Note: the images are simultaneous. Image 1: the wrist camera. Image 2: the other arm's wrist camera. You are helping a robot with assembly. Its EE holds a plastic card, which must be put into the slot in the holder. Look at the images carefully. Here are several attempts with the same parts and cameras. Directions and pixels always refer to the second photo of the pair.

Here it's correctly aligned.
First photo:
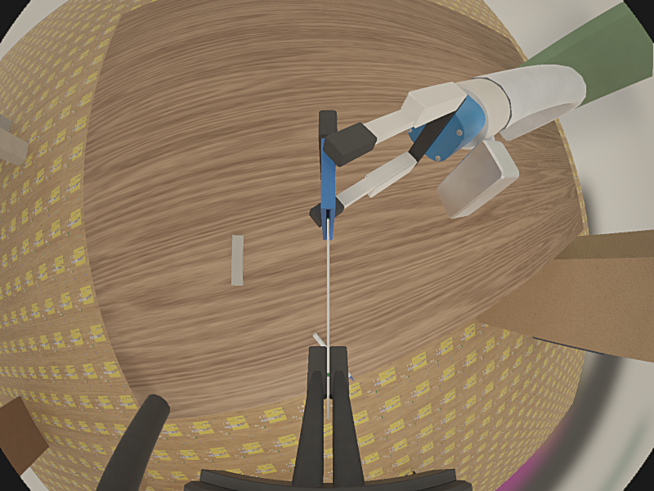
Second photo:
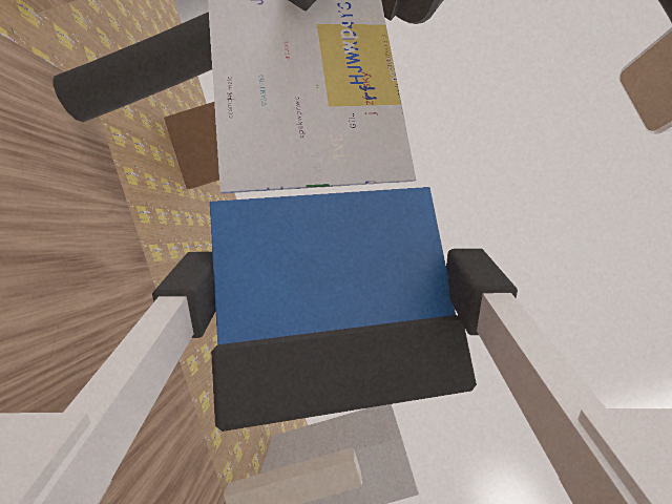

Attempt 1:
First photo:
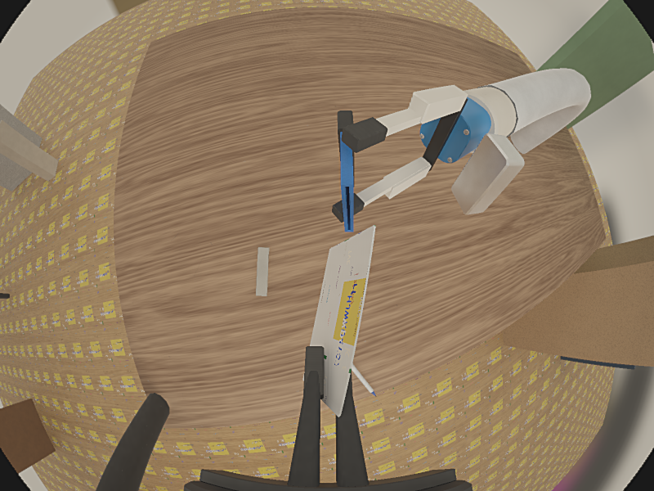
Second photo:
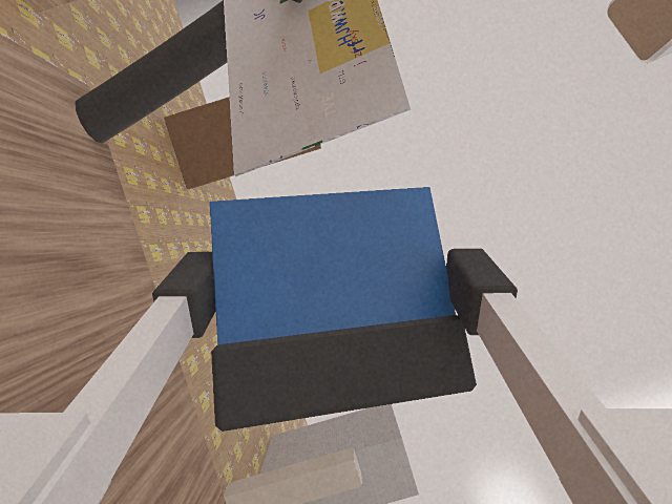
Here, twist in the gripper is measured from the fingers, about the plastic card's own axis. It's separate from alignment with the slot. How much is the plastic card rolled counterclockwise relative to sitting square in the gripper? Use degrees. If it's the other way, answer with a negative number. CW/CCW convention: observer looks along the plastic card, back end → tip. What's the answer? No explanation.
-22

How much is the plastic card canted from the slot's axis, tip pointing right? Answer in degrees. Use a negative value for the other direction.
2

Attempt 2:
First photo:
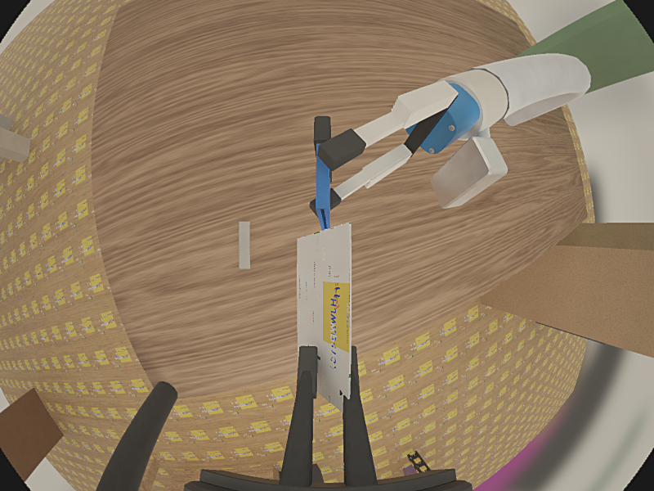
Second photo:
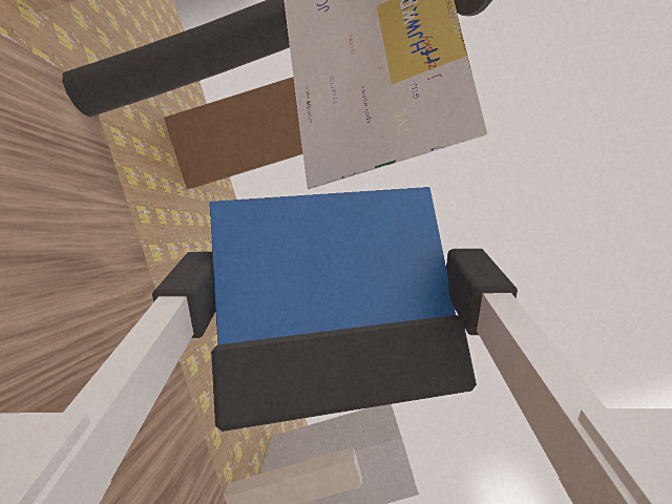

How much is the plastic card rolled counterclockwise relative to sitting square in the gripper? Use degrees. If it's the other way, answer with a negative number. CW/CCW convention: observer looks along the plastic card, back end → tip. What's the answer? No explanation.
-30

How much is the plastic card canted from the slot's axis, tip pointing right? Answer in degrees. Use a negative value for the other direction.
0

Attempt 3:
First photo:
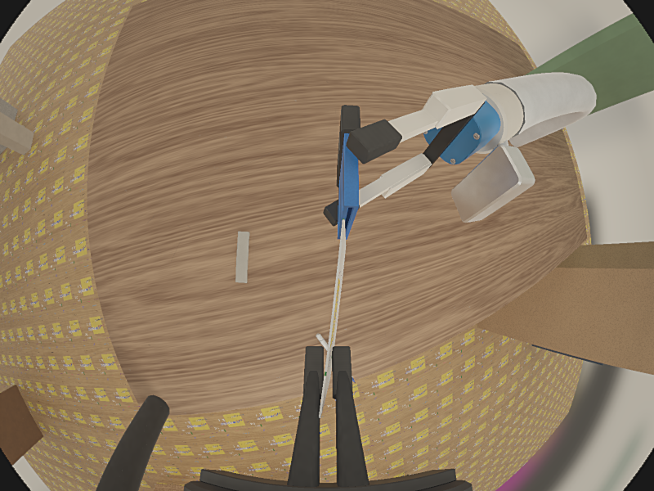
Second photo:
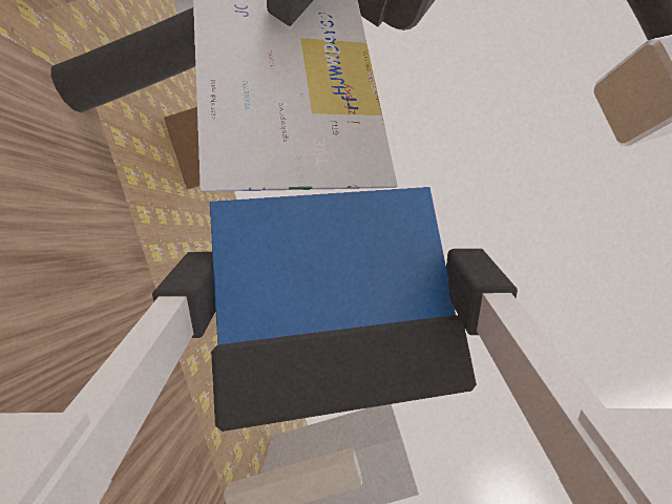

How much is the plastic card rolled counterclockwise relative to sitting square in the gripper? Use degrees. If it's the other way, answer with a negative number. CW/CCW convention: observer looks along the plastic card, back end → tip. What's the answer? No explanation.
5

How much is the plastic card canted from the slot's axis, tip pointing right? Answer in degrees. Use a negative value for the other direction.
1

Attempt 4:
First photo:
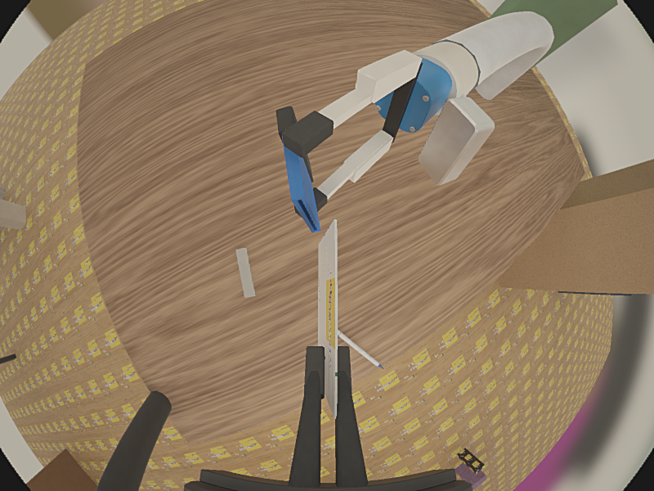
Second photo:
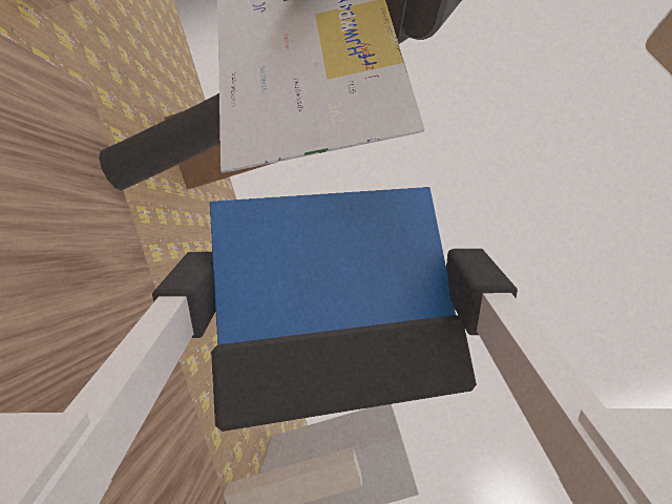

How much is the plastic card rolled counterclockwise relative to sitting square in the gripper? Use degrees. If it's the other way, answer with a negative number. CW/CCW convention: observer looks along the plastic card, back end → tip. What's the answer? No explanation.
-9

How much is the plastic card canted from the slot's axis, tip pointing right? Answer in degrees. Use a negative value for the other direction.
1
